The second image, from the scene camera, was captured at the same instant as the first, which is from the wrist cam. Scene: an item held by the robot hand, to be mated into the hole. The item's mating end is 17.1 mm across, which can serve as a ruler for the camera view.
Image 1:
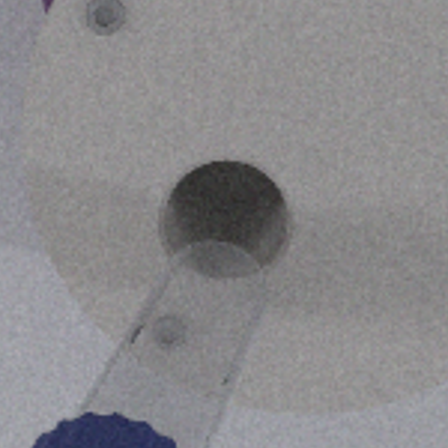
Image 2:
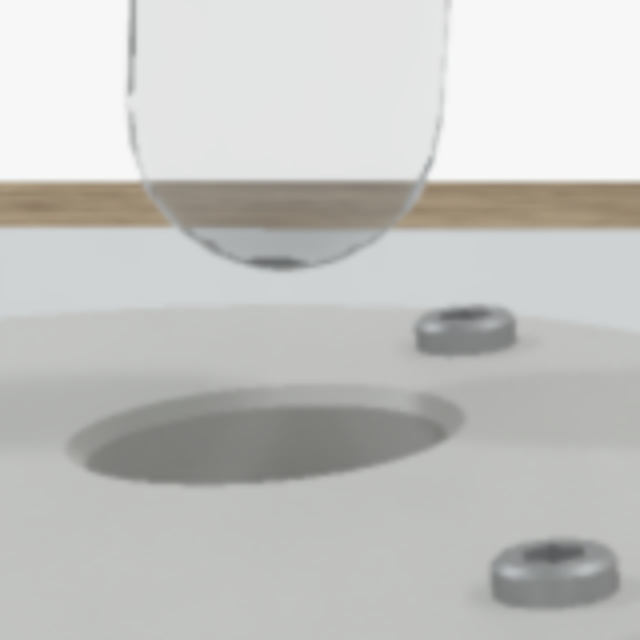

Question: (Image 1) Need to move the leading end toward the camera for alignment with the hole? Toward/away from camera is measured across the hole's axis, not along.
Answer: Yes
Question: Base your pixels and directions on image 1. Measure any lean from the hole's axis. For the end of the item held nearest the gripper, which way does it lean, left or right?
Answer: left
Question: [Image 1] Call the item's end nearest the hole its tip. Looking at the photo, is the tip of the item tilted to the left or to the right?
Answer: To the right.
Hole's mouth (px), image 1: [225, 223]
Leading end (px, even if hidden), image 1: [220, 278]
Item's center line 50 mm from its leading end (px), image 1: [152, 416]
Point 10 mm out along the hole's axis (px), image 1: [222, 244]
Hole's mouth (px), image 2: [264, 432]
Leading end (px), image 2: [276, 264]
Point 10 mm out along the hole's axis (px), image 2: [249, 246]
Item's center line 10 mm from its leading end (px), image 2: [286, 78]
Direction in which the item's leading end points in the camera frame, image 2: [-0.05, 0.92, 0.38]
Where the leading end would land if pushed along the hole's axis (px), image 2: [287, 402]
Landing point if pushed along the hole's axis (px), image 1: [222, 262]
